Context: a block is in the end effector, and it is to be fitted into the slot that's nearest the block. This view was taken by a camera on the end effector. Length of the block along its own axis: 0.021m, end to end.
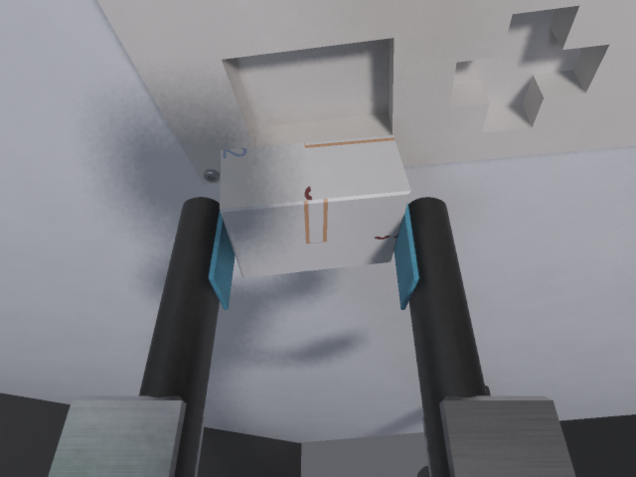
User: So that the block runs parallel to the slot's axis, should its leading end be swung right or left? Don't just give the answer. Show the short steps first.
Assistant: Leading end at (309, 183)
20 mm back along its center line: (317, 237)
If it were straight, that would be at (308, 238)
The difference has a component of 8.6 px right
At about 3.56 px/mm, that's 8.6 / 3.56 = 2.4 mm
Its back end leans asin(2.4 / 20) = 7° that way, so its leading end points left
Final answer: right

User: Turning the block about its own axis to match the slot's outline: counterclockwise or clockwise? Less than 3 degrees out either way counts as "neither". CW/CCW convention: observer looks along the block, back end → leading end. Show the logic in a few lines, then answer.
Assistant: Across its leading end, its midline runs from (234, 190) to (382, 176)
Matched to the slot, that would run from (236, 196) to (383, 169)
So it's rolled about 8° clockwise
Final answer: counterclockwise

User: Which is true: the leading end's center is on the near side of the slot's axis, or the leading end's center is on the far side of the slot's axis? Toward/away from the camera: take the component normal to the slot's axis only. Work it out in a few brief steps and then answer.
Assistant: Leading end at (309, 183), slot at (314, 101)
Gap along the axis ≈ 21.4 mm
Pushed straight in, it lands at (310, 134)
Its miss has a component of 32.9 px to the far side
Scale that way ≈ 2.42 px/mm
Offset = 32.9 / 2.42 = 13.6 mm
Final answer: far side

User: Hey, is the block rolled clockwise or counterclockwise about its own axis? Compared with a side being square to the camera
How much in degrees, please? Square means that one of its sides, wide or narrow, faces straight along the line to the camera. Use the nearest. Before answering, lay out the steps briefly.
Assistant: Across its leading end, its midline runs from (234, 190) to (382, 176)
Square to the camera, that would run from (235, 193) to (383, 172)
So it's rolled about 4° clockwise
Final answer: 4 degrees clockwise
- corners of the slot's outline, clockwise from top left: (221, 59), (394, 37), (392, 136), (255, 150)
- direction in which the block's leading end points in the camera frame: [-0.12, -0.82, 0.56]
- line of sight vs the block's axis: 49 degrees
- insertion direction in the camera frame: [0.00, -0.83, 0.55]
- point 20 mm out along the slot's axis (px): (314, 148)
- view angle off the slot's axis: 39 degrees
